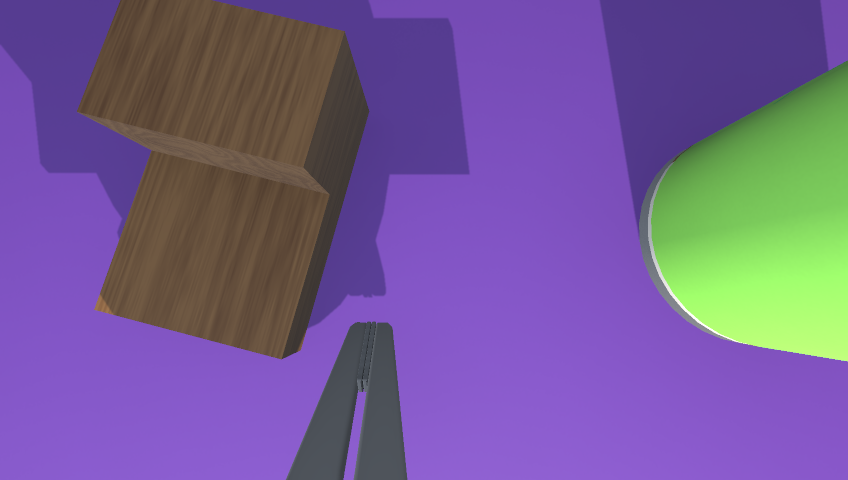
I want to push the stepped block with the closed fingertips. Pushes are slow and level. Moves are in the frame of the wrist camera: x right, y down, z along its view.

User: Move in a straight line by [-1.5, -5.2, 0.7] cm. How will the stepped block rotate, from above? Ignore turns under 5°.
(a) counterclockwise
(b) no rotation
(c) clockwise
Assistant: a
